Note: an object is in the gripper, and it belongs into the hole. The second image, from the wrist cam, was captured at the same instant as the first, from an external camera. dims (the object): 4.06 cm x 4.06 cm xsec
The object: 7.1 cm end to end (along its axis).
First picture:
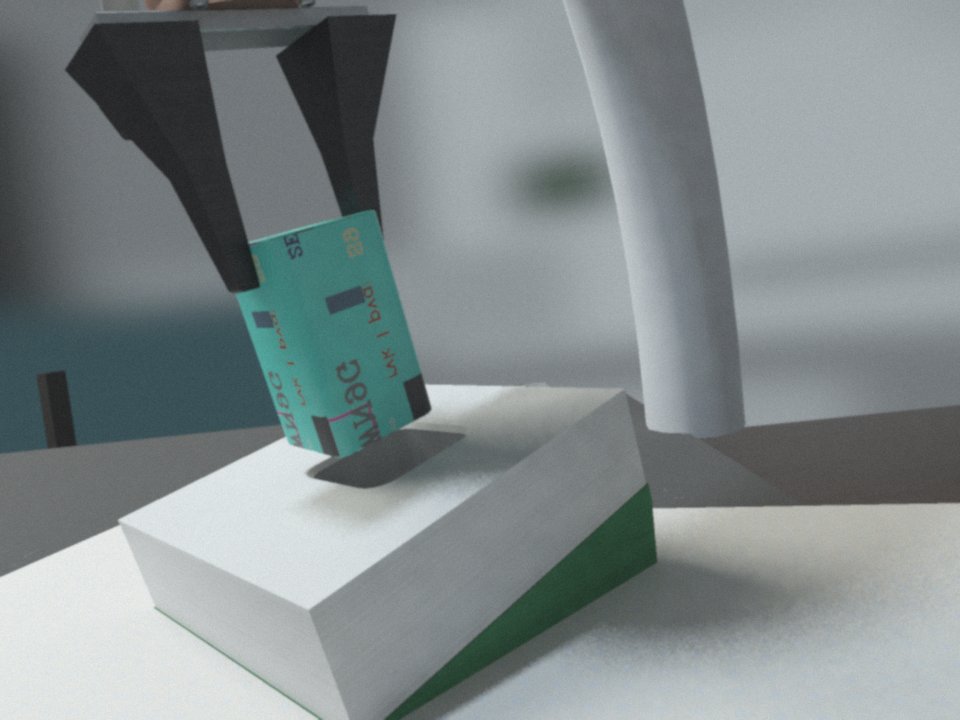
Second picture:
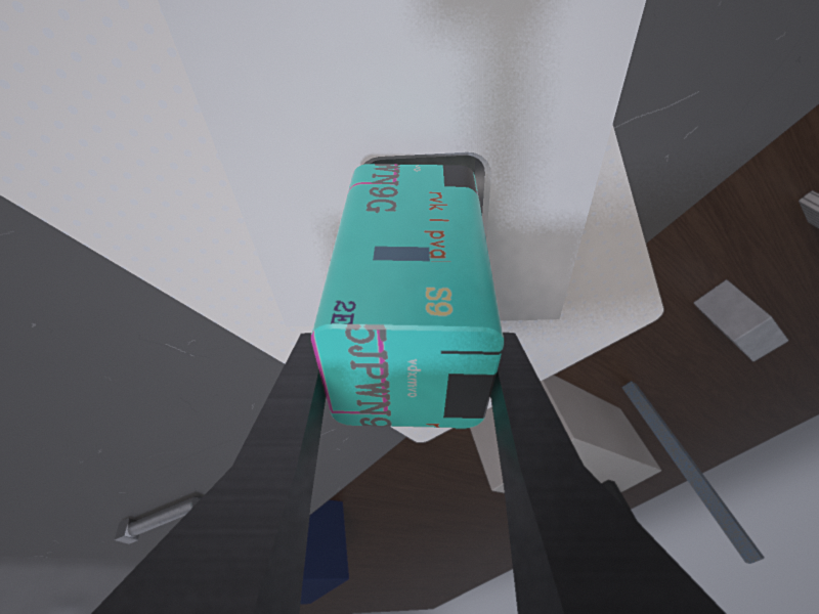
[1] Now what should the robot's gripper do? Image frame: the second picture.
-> Turn the object 3.7° counterclockwise, as seen from its rear end. Shift the object 4.5 mm right and 5.6 mm away from the camera. Then guide it straight in.
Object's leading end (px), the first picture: (360, 427)
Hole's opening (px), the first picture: (388, 451)
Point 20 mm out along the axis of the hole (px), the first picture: (371, 399)
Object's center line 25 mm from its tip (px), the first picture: (339, 360)
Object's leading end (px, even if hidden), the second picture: (413, 217)
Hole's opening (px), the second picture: (425, 215)
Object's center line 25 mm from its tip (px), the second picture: (411, 262)
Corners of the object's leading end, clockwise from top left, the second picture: (352, 164), (474, 166), (463, 261), (362, 260)
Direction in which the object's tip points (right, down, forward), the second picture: [0.03, -0.71, 0.70]
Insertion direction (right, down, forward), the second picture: [0.02, -0.69, 0.72]
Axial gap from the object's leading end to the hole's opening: 10.9 mm
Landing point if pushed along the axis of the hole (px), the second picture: (413, 202)
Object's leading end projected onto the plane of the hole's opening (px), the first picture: (369, 455)
